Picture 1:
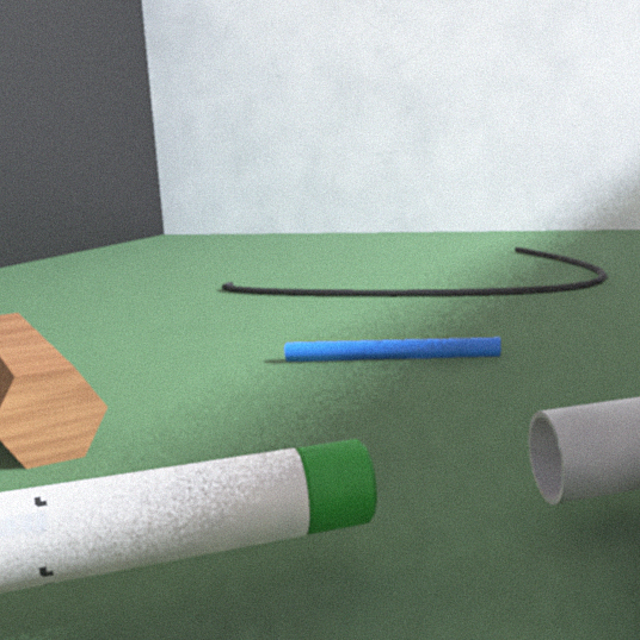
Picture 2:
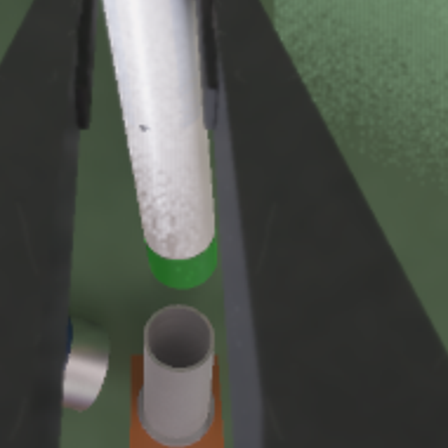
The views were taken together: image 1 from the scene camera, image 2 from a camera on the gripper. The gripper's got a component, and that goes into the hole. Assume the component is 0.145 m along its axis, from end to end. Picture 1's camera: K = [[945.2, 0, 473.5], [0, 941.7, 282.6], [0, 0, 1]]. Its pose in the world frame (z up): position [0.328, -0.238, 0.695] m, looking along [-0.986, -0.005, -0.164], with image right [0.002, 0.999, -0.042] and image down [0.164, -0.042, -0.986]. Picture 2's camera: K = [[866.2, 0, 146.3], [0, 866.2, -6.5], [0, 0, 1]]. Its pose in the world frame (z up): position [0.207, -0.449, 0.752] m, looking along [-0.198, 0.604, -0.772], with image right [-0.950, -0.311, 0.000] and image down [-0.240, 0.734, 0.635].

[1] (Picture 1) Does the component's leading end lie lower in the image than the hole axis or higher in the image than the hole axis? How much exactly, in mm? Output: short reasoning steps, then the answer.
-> Leading end at (365, 480), hole at (545, 457)
Gap along the axis ≈ 41.4 mm
Pushed straight in, it lands at (545, 452)
Its miss has a component of 5.4 px toward the top of the picture
Scale that way ≈ 4.48 px/mm
Offset = 5.4 / 4.48 = 1.2 mm
Answer: higher, 1.2 mm
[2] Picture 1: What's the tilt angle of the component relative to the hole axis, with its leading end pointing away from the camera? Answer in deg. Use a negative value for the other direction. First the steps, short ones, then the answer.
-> If it were straight, the component would be seen about 80° from end-on
It's seen about 75° from end-on
Its back end leans 80 - 75 = 5° nearer to the camera, so its leading end points further from the camera
Answer: 5
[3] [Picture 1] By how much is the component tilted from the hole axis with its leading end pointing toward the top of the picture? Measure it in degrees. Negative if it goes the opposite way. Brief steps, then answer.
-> Leading end at (365, 480)
50 mm back along its center line: (115, 522)
If it were straight, that would be at (115, 519)
The difference has a component of 3.6 px toward the bottom of the picture
At about 5.23 px/mm, that's 3.6 / 5.23 = 0.7 mm
Its back end leans asin(0.7 / 50) = 1° that way, so its leading end points toward the top of the picture
Answer: 1
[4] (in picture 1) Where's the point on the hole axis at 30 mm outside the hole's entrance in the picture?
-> (417, 477)
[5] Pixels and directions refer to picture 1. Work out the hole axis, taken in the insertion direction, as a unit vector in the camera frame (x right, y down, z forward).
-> [0.95, -0.09, 0.30]
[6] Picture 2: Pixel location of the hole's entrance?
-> (179, 337)
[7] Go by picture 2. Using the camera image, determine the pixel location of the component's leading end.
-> (183, 259)
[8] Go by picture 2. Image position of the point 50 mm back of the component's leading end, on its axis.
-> (167, 136)
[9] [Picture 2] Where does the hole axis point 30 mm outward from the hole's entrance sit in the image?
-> (181, 279)
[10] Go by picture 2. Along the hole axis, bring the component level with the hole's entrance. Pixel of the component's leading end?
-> (179, 341)
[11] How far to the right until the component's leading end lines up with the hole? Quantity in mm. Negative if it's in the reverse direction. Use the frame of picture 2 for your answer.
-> -0.1
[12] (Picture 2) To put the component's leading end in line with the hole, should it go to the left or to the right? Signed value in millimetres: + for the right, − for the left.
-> -0.1
